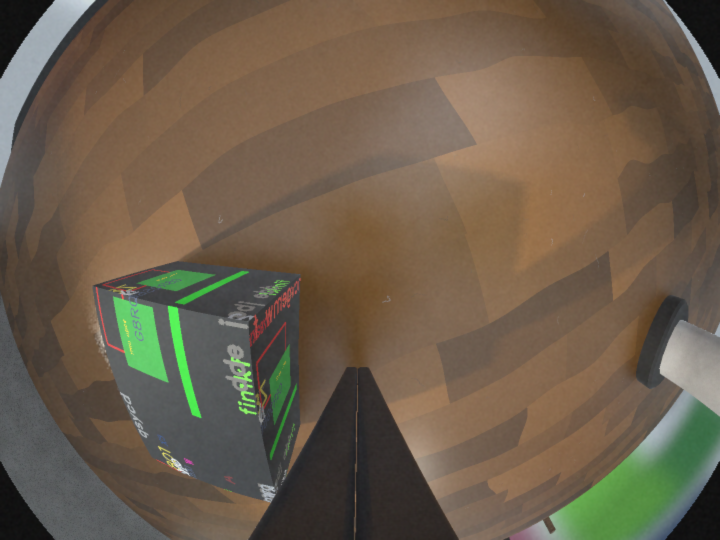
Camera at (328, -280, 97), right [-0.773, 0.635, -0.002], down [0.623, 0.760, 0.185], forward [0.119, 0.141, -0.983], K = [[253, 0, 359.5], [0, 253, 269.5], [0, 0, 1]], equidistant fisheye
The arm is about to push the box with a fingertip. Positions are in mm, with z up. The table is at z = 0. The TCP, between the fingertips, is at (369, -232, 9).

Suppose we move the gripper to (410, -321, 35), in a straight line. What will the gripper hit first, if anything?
The box
